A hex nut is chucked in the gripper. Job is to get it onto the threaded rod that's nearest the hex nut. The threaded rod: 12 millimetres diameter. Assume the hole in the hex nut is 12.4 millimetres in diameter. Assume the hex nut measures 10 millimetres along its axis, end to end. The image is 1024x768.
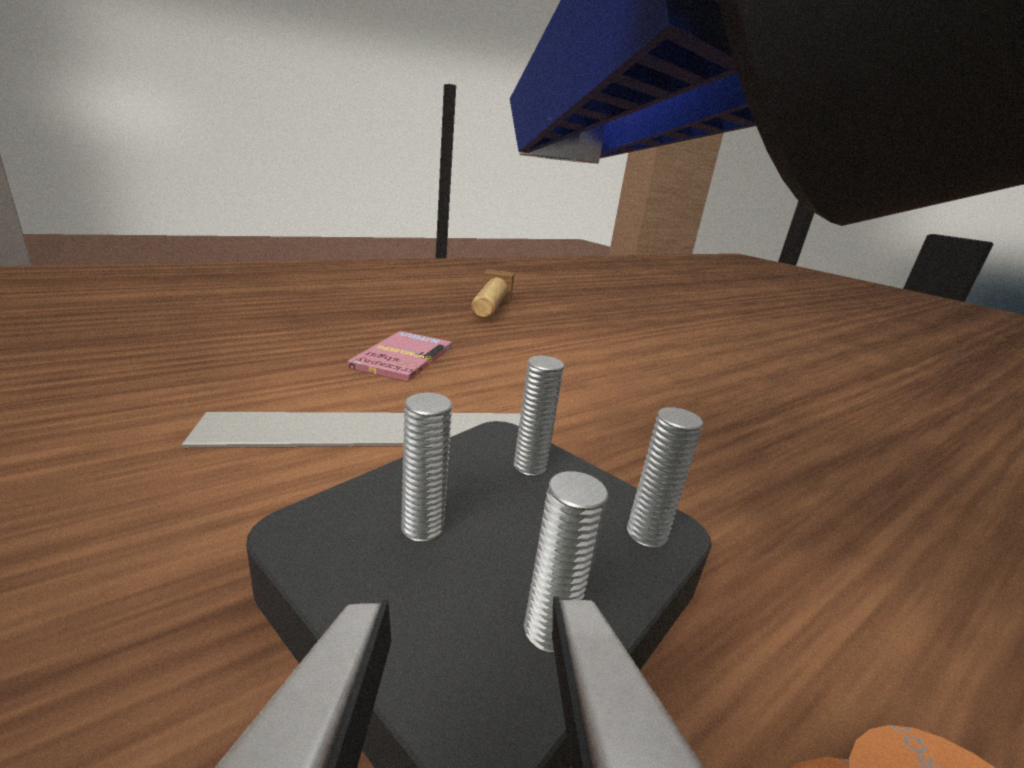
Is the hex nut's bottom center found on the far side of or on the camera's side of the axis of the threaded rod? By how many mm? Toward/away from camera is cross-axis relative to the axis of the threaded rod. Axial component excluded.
Far side, 3.8 mm
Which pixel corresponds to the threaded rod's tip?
[546, 362]
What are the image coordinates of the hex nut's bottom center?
[558, 159]
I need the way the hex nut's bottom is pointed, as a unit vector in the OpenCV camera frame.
[-0.10, 0.91, 0.41]
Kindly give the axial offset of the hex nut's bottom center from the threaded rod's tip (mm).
57.9 mm
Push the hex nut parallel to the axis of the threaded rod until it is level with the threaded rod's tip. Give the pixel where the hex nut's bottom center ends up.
[531, 355]
